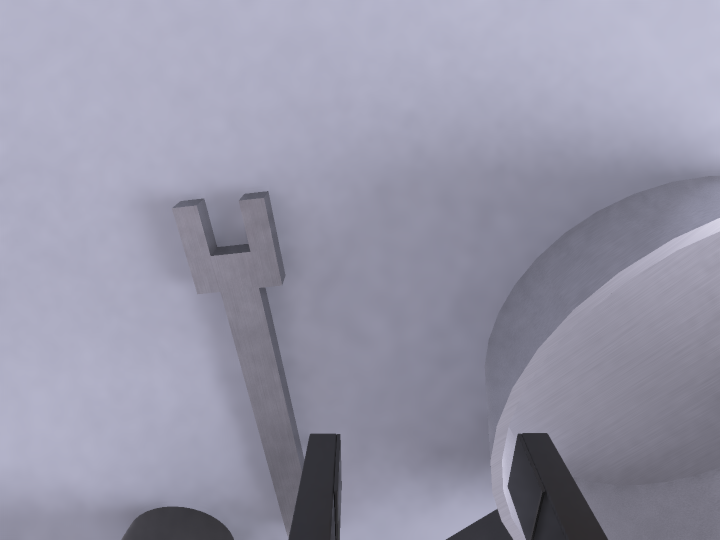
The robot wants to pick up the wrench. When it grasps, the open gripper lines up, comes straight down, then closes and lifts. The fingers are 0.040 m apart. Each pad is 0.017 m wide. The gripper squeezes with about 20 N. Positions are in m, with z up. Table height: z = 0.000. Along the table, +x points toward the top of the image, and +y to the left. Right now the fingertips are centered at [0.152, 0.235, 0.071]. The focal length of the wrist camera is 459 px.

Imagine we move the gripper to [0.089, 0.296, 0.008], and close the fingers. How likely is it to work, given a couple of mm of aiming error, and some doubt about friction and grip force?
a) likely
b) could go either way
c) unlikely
c
